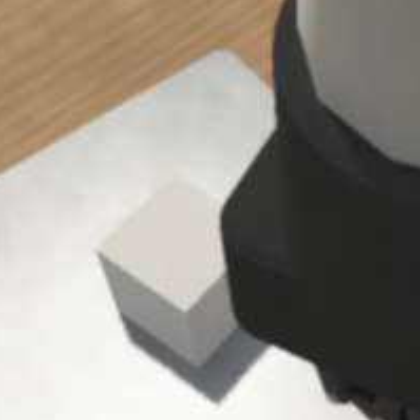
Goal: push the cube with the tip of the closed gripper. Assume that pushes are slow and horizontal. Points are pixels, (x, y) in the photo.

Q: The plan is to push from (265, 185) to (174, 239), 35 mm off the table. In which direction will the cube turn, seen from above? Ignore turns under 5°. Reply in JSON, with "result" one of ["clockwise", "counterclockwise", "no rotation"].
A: {"result": "counterclockwise"}
